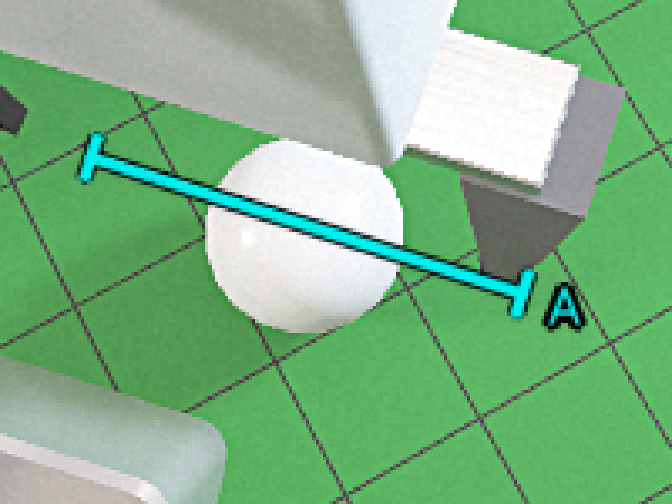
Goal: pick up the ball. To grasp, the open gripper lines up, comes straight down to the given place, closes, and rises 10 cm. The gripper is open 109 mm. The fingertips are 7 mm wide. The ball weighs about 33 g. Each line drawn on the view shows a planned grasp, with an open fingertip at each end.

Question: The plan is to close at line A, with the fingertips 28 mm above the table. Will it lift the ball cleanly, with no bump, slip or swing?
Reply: Yes
